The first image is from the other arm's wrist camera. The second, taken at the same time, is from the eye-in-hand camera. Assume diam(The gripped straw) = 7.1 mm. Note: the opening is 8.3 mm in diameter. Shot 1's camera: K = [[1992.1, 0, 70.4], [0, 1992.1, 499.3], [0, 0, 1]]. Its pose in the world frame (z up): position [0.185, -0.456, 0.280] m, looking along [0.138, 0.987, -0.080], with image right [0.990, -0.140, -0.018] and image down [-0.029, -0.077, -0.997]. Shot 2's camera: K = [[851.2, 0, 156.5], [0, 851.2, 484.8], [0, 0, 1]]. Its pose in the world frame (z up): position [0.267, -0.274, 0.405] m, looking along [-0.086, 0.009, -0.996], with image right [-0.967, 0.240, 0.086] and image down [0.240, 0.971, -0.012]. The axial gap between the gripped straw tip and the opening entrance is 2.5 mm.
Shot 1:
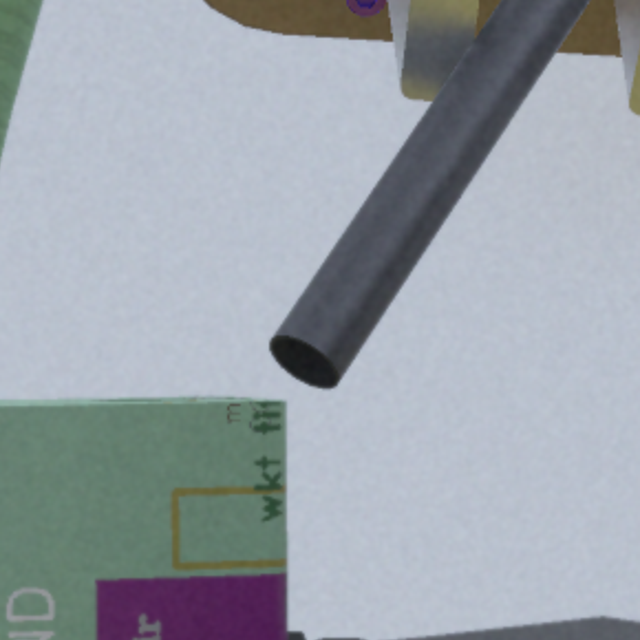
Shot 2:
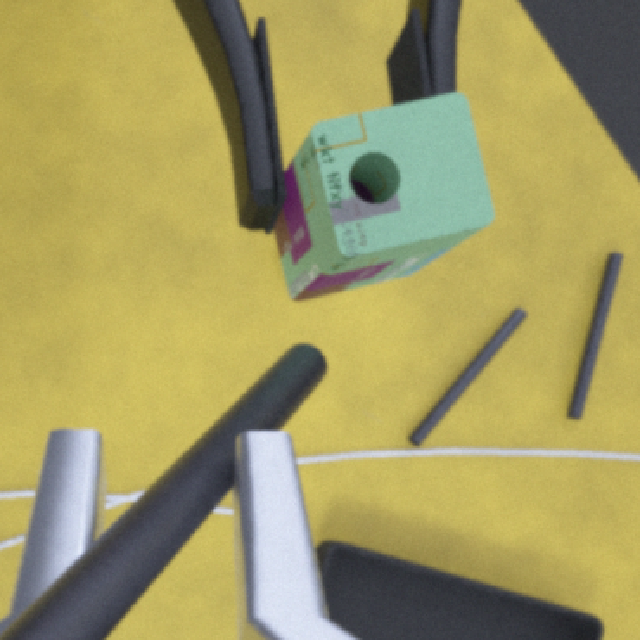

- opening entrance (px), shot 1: (147, 400)
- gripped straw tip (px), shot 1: (303, 362)
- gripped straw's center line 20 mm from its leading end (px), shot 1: (413, 198)
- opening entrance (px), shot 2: (374, 178)
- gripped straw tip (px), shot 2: (304, 365)
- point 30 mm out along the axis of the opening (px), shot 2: (458, 89)
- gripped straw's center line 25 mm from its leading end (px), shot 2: (245, 429)
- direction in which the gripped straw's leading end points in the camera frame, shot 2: [0.44, -0.45, 0.78]
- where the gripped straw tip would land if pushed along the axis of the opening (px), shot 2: (300, 367)
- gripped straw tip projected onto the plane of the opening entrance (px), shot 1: (304, 391)
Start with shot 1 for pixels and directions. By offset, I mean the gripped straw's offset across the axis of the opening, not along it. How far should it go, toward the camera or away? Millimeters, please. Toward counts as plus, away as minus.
+29.7 mm
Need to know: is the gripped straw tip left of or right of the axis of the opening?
right
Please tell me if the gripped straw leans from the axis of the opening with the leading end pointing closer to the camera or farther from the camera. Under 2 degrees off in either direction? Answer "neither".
closer
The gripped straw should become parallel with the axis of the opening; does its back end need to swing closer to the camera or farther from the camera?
closer
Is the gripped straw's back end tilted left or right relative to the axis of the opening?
right
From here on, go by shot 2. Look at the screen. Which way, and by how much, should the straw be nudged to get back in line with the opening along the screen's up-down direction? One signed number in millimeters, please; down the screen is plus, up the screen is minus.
-30.0 mm
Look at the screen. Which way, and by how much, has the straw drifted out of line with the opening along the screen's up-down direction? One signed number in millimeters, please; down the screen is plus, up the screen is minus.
+30.0 mm
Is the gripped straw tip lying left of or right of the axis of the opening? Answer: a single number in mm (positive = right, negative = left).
-11.9
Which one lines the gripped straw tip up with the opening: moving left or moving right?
right
